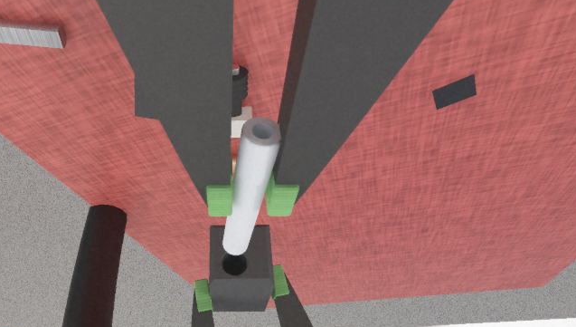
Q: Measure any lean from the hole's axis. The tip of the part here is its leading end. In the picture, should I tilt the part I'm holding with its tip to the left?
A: No

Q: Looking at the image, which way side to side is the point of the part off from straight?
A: Left
